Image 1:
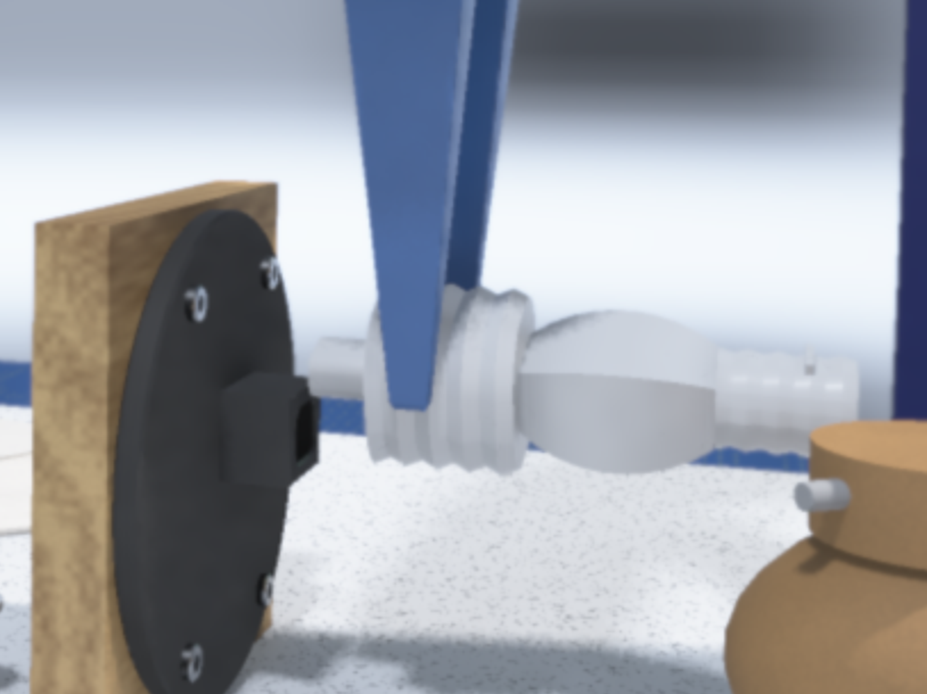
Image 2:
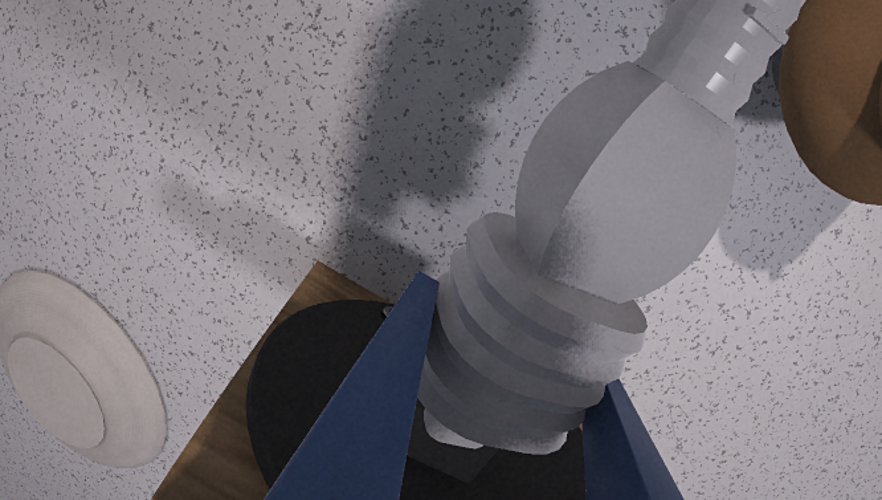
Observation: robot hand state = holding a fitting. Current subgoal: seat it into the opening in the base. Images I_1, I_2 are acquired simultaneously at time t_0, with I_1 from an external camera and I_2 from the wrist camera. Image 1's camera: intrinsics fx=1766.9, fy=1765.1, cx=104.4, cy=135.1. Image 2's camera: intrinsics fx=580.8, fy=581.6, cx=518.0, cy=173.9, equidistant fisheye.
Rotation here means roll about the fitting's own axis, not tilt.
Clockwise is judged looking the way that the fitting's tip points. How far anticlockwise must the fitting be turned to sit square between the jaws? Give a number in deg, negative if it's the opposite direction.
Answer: -18
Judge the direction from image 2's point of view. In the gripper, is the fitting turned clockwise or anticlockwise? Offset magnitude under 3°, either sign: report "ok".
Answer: Anticlockwise
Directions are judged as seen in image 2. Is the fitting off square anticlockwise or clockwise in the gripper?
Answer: Anticlockwise
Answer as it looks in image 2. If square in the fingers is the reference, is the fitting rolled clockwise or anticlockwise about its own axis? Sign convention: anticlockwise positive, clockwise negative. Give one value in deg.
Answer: 18
